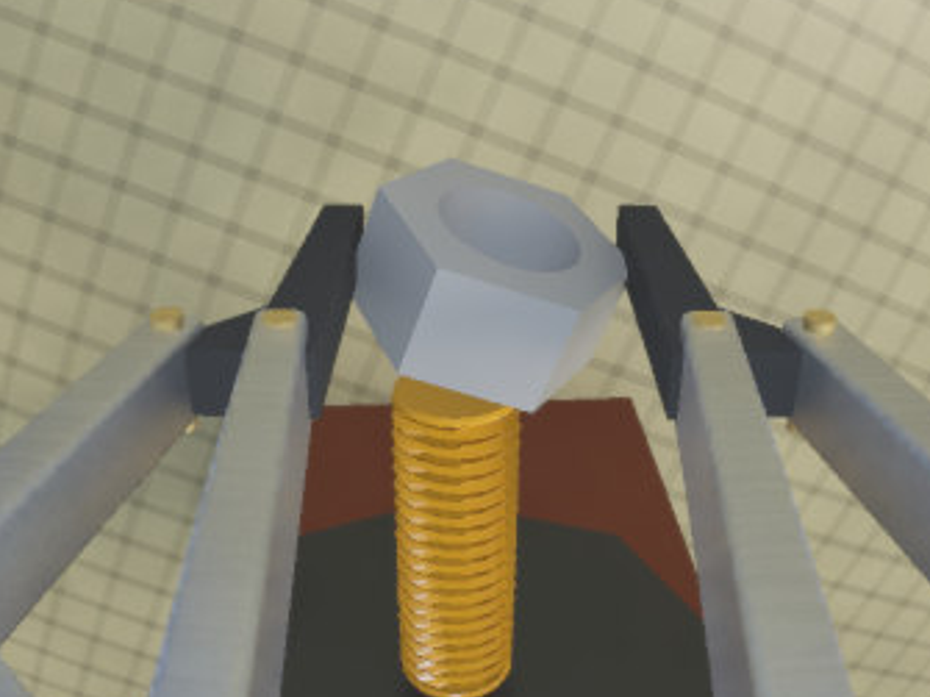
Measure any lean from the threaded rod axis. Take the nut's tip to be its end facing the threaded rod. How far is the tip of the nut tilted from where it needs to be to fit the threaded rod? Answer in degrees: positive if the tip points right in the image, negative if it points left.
-18.7°

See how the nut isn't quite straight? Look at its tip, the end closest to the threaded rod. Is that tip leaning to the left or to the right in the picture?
Left

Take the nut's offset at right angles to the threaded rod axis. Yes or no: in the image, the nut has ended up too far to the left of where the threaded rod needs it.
No

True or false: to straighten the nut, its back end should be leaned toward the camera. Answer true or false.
false

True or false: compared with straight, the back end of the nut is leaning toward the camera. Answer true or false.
true

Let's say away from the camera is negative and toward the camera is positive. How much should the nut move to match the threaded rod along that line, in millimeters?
-3.9 mm
